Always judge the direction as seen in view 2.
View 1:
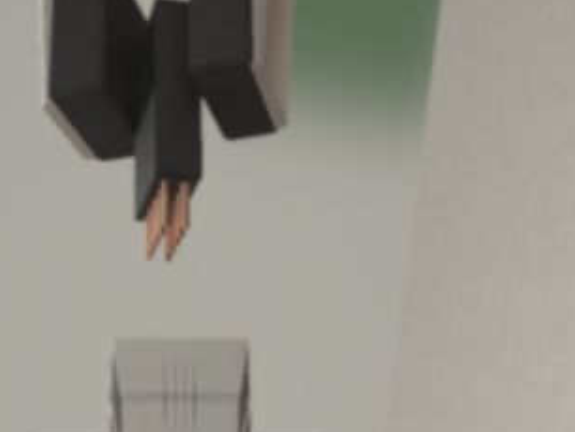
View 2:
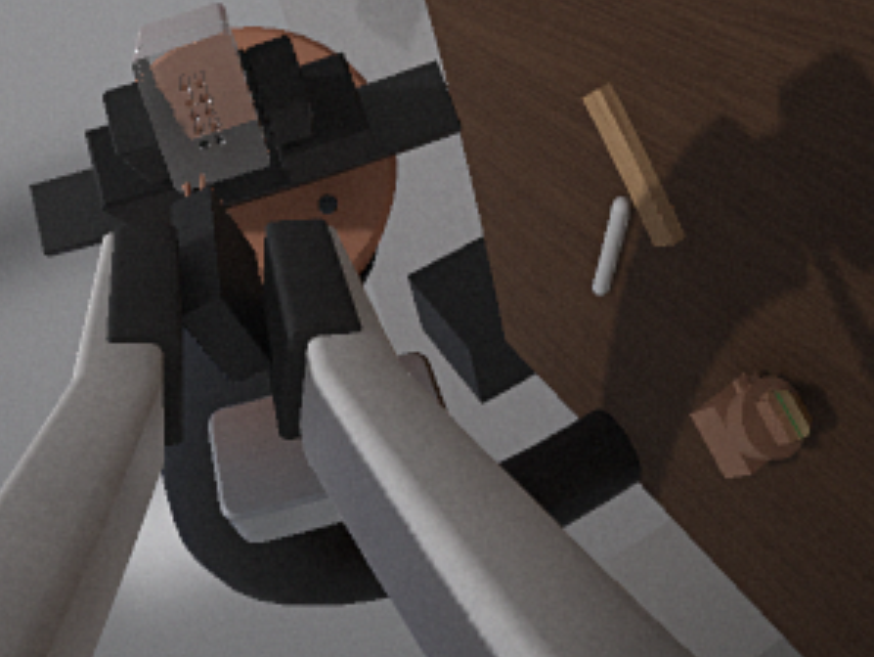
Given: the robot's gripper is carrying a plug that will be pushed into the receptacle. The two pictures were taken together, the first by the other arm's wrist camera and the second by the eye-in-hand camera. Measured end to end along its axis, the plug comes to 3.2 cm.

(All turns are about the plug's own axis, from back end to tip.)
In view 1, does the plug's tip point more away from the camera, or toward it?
toward
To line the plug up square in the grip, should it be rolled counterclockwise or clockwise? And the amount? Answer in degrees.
31° clockwise
